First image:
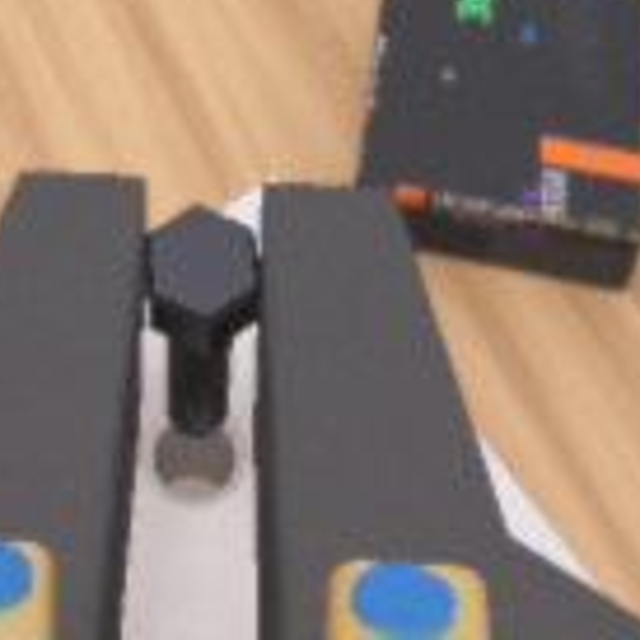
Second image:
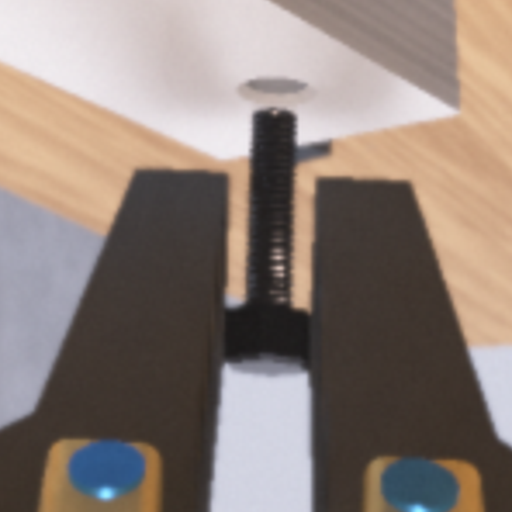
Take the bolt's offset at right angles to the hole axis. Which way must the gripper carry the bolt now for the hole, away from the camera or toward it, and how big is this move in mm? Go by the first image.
Toward the camera, 2.8 mm.

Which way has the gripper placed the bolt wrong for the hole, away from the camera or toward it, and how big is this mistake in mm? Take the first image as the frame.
Away from the camera, 2.8 mm.
